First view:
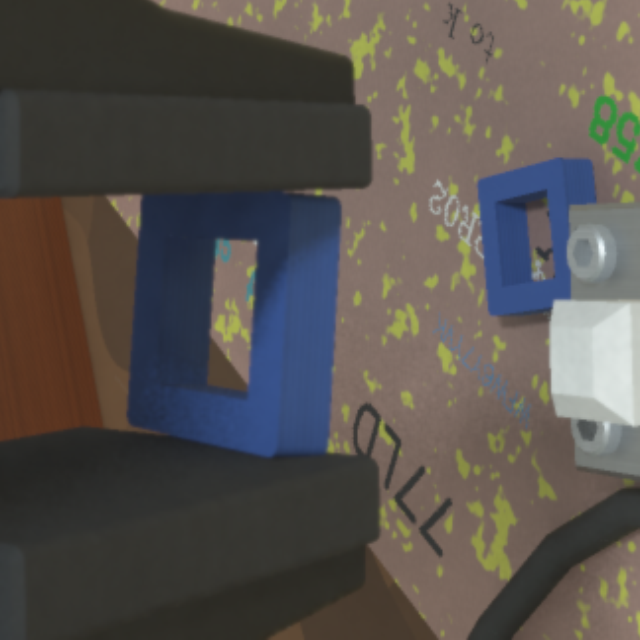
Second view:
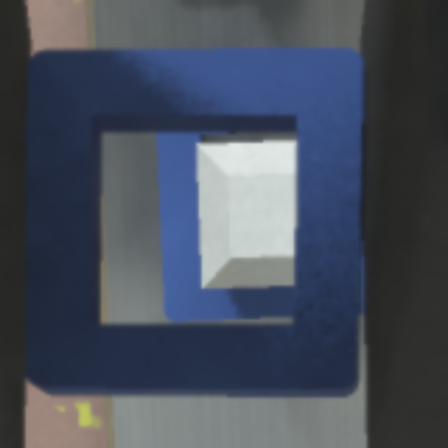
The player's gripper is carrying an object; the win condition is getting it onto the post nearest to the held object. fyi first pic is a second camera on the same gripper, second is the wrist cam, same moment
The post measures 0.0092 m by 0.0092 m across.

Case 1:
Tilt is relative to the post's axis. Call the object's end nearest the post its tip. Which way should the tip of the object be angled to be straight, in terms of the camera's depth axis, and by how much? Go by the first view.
Toward the camera, 11°
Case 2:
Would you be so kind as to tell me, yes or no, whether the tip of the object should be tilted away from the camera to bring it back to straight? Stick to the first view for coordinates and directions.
No
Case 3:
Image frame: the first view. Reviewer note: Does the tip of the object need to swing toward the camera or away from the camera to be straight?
The tip needs to swing 11° toward the camera.
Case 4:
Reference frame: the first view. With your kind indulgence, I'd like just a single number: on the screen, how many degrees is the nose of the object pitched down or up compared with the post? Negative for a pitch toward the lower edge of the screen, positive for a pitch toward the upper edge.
-2°
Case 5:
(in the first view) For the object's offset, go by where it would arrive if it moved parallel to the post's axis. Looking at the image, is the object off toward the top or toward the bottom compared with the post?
It's off toward the top of the image.
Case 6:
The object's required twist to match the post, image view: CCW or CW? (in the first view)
CCW
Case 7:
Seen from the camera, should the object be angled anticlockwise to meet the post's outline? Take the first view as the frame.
Yes
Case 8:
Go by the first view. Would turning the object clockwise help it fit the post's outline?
No.
